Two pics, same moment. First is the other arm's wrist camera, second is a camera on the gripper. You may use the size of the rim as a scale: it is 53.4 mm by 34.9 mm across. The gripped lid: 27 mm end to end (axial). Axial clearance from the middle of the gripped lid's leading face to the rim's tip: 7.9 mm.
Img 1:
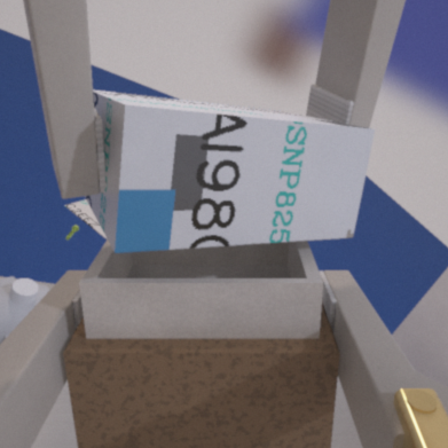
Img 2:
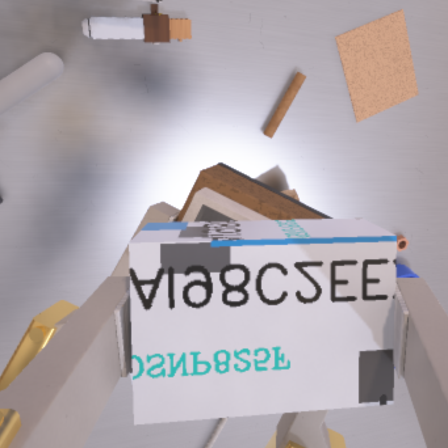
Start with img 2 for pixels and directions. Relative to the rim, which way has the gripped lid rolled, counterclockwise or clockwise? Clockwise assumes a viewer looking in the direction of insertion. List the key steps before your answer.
Across its leading end, its midline runs from (149, 296) to (361, 287)
Matched to the rim, that would run from (160, 247) to (349, 332)
So it's rolled about 27° counterclockwise
Answer: counterclockwise
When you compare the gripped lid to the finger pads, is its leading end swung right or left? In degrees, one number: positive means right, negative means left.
-9
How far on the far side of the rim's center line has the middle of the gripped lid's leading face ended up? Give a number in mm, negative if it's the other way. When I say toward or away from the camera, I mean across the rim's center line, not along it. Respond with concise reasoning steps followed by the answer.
Img 2: leading end at (258, 291), rim at (252, 285)
Img 1: leading end at (213, 215), rim at (206, 246)
Let g be the gap along the axis, d the offset away from img 2's camera, and s the offset to the right in img 2
s ≈ 2.3 mm
In img 2 it looks 0.9 mm out along the axis: 0.32 g + 0.95 d - 0.02 s = 0.9
In img 1 it looks 7.9 mm out along the axis: 0.89 g - 0.45 d + 0.06 s = 7.9
Solving: g = 7.9 mm, d = -1.7 mm
Answer: -1.7
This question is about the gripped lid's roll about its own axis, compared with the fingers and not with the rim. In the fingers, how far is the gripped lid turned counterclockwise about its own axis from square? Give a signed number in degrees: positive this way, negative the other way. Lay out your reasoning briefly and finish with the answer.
Across its leading end, its midline runs from (149, 296) to (361, 287)
Square in the fingers, that would run from (149, 296) to (361, 287)
So it's rolled about 0°
Answer: 0
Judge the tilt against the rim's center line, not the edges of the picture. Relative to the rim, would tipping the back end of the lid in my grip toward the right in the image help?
No
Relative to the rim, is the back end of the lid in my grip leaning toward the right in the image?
Yes
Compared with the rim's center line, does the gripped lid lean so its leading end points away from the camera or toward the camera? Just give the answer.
away
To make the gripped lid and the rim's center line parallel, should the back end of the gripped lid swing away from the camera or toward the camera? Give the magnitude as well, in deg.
away, 4°
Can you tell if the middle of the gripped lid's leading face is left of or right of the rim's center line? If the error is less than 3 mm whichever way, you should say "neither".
neither
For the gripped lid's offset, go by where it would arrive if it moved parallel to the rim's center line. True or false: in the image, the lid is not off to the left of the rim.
True
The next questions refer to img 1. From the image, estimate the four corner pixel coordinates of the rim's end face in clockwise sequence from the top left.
(120, 219), (299, 219), (323, 283), (79, 283)
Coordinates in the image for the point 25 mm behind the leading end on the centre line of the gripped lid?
(225, 118)
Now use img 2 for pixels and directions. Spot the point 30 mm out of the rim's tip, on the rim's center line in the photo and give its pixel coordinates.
(239, 326)
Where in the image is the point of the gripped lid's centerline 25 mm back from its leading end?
(267, 324)
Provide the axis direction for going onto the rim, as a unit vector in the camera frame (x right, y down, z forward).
[0.01, -0.11, 0.99]
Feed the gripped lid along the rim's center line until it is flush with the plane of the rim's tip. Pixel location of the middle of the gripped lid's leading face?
(261, 282)
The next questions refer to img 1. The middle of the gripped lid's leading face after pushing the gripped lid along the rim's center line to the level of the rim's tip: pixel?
(214, 243)
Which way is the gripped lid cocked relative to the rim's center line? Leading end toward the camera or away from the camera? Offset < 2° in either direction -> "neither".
toward
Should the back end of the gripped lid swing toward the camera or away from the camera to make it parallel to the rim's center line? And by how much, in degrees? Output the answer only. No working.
toward, 5°
